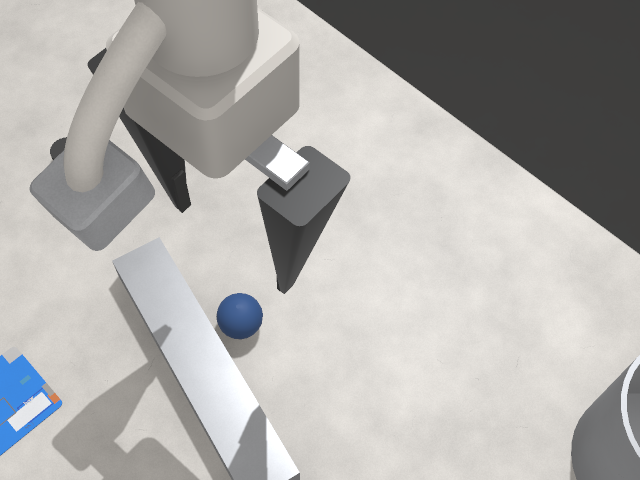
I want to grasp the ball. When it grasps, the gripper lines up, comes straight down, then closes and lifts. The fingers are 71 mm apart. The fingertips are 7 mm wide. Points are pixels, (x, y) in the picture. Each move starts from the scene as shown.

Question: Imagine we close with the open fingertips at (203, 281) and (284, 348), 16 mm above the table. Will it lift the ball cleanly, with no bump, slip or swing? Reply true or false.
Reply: true

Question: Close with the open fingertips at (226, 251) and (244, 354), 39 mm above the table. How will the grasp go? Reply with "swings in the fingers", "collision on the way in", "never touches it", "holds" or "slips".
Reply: never touches it

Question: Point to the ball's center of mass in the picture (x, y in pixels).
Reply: (239, 316)

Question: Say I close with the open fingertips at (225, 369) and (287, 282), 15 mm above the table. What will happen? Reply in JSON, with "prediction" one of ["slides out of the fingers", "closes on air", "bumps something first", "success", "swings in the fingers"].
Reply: {"prediction": "bumps something first"}
